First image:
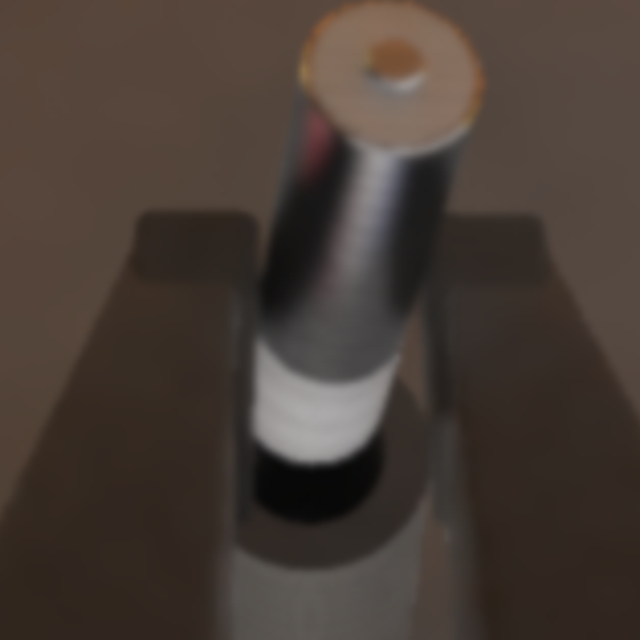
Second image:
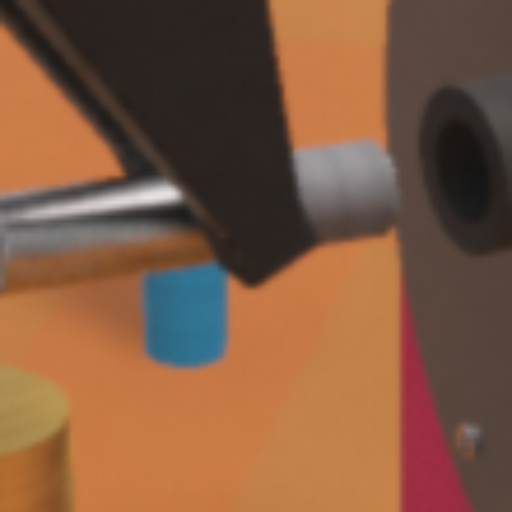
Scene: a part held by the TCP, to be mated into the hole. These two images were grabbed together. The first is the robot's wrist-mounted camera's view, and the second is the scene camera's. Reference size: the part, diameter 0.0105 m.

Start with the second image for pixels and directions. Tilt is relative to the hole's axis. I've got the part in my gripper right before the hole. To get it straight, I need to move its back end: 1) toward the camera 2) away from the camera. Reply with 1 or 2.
1
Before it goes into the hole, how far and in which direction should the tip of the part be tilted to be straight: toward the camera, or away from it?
5° away from the camera
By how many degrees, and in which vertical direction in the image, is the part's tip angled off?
3° down
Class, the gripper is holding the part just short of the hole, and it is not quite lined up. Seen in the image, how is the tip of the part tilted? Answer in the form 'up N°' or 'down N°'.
down 3°
